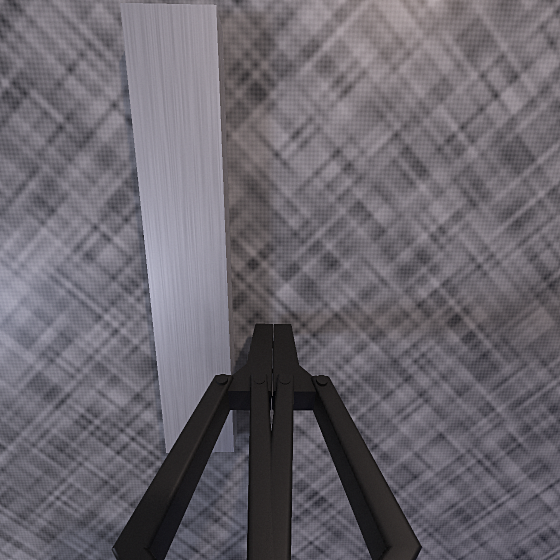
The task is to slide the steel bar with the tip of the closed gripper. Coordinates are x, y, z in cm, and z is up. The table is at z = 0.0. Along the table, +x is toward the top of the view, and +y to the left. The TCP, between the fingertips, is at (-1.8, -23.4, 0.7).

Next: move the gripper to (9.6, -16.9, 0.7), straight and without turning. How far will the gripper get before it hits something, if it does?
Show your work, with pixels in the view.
Path of the gripper's tip: (273, 332) to (132, 103)
Height above the table: 0.7 cm to 0.7 cm
After 2.5 cm, a finger hits the steel bar at (228, 311).
Answer: About 2.5 cm
